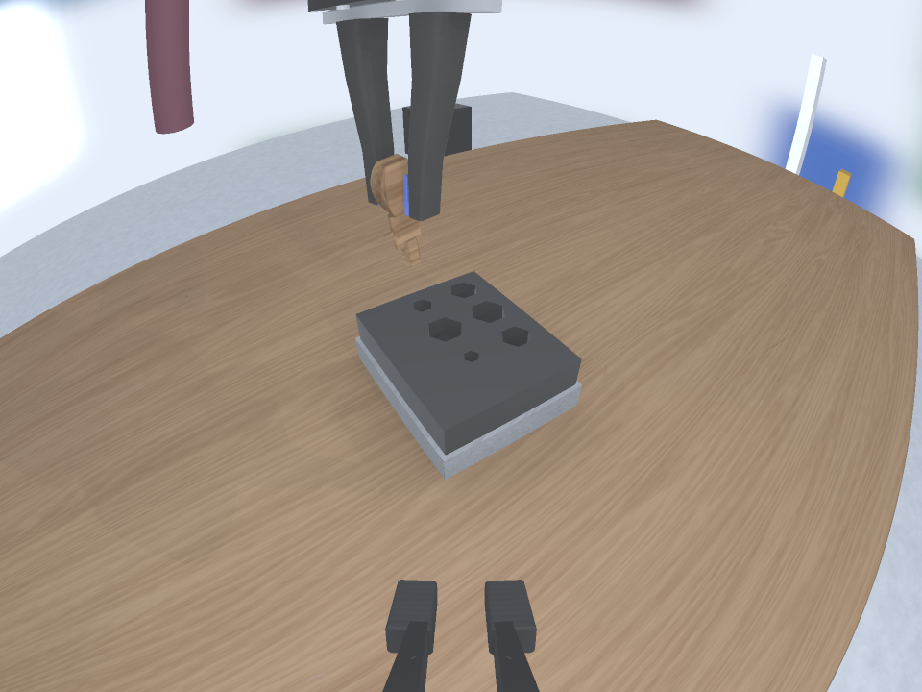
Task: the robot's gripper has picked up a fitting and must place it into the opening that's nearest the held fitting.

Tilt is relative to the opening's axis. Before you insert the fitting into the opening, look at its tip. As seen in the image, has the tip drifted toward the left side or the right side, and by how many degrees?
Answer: The right side, 6 degrees
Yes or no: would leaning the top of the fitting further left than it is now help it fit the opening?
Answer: no
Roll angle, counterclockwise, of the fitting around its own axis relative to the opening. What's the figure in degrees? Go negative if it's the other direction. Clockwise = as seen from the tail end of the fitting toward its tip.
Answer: 4
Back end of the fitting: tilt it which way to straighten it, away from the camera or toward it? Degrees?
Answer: Away from the camera, 6°
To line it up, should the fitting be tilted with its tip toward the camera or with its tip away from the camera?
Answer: Tilt it 6° with its tip toward the camera.
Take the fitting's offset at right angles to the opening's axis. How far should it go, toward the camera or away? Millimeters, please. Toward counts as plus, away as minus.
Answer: +5.7 mm
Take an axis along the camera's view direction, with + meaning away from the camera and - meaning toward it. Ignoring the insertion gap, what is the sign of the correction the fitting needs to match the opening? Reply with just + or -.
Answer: -
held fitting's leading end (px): (412, 260)
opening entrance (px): (422, 305)
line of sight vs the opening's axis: 54°
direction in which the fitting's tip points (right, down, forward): [0.10, 0.67, 0.74]
